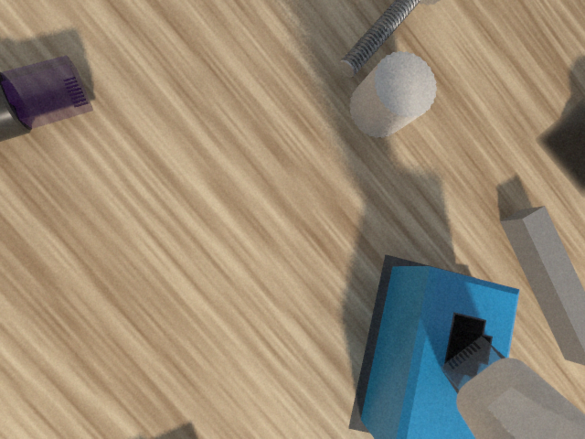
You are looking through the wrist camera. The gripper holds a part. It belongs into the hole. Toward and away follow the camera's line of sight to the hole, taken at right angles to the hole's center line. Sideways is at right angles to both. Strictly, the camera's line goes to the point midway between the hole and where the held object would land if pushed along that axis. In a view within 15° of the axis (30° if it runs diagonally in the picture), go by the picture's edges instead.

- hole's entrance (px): (464, 344)
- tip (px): (469, 362)
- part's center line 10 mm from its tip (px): (488, 384)
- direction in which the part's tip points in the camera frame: [0.06, -0.08, 0.99]
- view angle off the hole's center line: 31°
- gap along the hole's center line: 1.7 mm
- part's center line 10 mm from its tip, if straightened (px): (497, 374)
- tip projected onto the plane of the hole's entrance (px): (465, 360)
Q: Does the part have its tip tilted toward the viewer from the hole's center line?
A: no
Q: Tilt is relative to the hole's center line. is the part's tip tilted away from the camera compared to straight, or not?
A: yes
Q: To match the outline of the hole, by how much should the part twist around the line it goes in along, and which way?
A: Anticlockwise, 36°.
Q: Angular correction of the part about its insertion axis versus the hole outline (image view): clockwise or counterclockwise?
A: counterclockwise
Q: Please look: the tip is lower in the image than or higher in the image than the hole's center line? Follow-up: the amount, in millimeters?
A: lower, 3.3 mm
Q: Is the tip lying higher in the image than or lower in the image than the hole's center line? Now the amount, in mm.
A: lower, 3.3 mm
